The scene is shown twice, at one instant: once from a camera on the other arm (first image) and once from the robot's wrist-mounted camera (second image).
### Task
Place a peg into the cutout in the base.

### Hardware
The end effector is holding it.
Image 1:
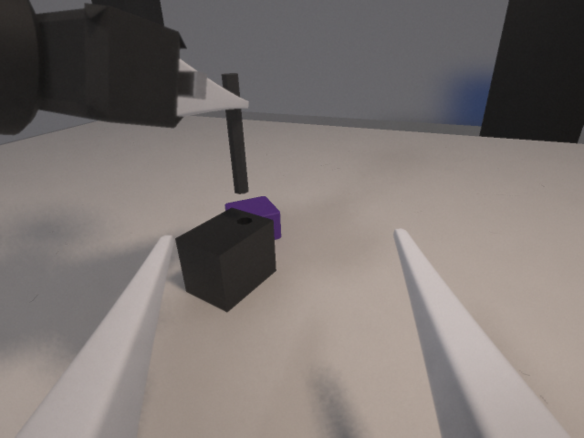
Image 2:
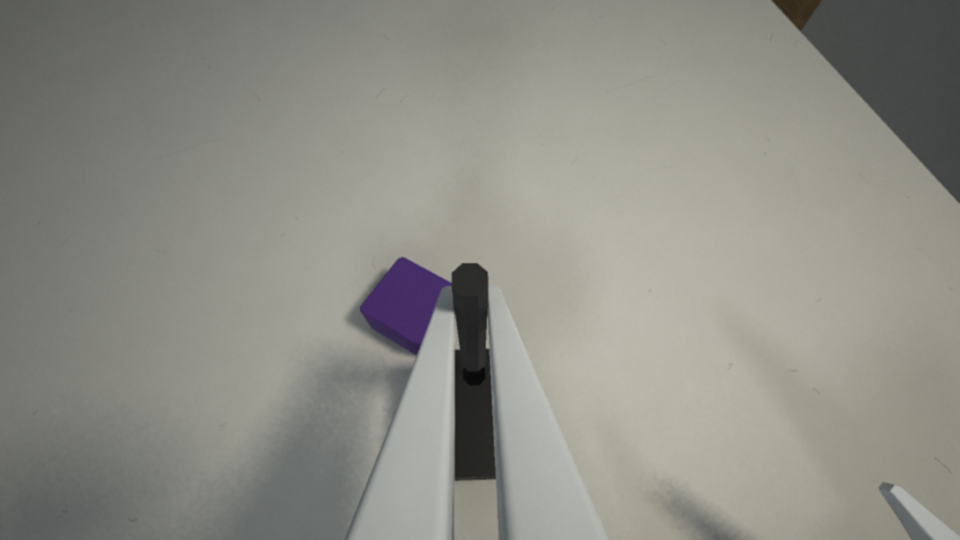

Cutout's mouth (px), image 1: (244, 220)
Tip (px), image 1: (241, 191)
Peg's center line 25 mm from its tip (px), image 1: (238, 156)
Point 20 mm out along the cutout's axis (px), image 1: (242, 196)
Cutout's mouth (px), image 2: (474, 374)
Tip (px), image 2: (473, 359)
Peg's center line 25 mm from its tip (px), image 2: (472, 341)
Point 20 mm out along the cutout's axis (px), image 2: (473, 362)
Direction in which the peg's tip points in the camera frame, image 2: [0.00, 0.47, 0.88]
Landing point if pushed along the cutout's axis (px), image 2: (474, 374)
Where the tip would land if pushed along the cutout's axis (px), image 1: (244, 221)
